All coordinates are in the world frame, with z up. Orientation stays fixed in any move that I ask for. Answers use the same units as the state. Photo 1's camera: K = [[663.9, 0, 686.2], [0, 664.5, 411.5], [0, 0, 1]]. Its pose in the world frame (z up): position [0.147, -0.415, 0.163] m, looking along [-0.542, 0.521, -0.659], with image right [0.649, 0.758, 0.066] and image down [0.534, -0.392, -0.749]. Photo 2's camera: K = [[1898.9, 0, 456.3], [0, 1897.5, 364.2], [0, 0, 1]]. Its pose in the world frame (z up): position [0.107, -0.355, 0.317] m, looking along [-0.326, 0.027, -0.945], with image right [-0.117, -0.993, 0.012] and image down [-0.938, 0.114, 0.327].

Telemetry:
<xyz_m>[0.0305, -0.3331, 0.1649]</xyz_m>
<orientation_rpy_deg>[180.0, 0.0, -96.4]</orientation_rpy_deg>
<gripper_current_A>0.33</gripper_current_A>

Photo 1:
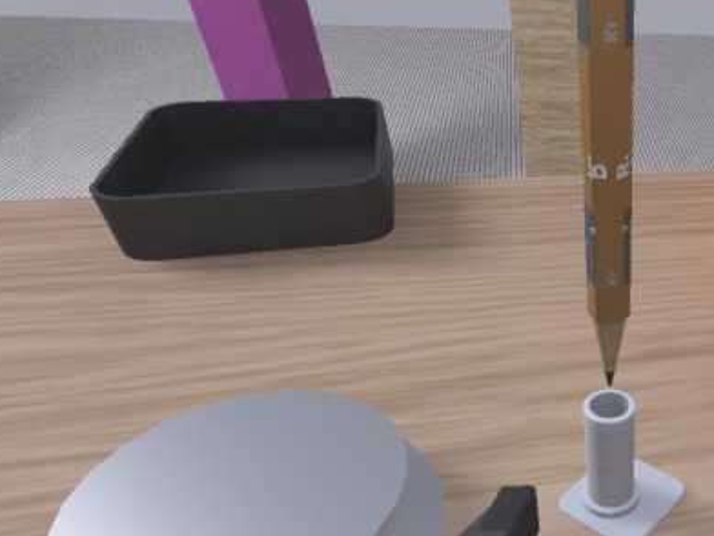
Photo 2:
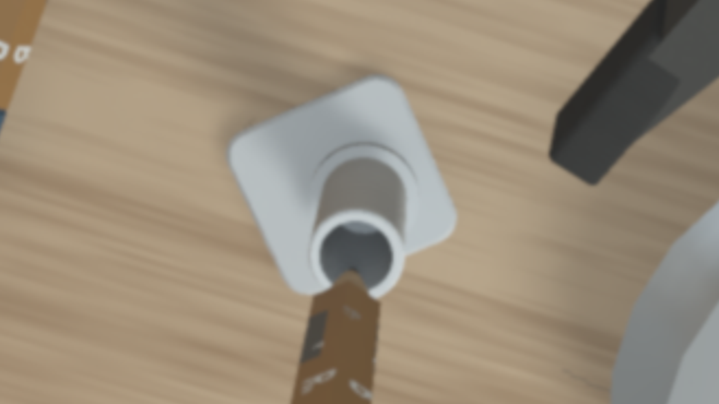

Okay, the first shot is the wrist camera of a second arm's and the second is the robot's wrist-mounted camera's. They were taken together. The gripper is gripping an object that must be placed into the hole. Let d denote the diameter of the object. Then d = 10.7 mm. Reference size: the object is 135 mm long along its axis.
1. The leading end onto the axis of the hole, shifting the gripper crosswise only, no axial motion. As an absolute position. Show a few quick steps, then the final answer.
Now at [0.0305, -0.3331, 0.1649]
Move by [0.0001, -0.0003, 0.0000]
x: 0.0305 + 0.0001 = 0.0306
y: -0.3331 - 0.0003 = -0.3334
z: 0.1649 + 0.0000 = 0.1649
So: [0.0306, -0.3334, 0.1649]
